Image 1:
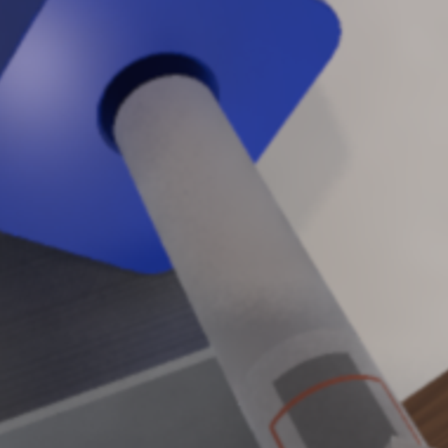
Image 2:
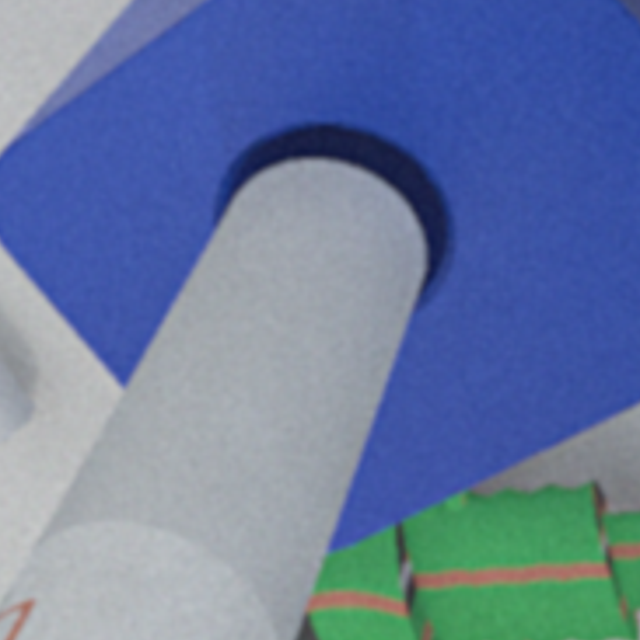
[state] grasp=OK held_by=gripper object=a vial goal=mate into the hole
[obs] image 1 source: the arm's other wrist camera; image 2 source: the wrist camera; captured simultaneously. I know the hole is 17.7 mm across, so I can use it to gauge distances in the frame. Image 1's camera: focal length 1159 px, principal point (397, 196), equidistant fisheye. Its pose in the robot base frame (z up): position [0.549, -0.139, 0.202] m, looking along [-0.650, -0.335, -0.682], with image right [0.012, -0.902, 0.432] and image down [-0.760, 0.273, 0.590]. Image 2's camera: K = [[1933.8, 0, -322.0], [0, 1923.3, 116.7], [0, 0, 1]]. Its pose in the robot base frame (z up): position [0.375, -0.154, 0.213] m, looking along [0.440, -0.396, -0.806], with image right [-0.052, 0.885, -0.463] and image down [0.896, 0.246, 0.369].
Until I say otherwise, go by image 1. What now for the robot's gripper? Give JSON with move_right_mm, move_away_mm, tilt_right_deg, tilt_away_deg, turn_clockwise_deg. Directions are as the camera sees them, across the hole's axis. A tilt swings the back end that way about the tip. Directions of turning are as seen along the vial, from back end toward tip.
{"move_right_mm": 0.0, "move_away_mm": 0.0, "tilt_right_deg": 0, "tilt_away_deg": 0, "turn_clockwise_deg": 0}
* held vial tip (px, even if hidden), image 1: (164, 118)
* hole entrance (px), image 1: (158, 107)
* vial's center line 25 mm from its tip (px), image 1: (219, 223)
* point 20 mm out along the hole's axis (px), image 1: (200, 187)
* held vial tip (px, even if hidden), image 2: (324, 244)
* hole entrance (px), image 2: (331, 228)
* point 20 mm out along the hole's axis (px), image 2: (279, 341)
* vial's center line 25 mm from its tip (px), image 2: (255, 394)
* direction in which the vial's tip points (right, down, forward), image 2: [0.46, -0.37, 0.81]
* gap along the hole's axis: 3 mm
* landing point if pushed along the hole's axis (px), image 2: (331, 228)
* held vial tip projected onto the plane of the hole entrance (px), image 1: (158, 107)
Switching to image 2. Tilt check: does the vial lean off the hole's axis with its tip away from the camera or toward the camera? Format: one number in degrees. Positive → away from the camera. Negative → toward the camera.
0
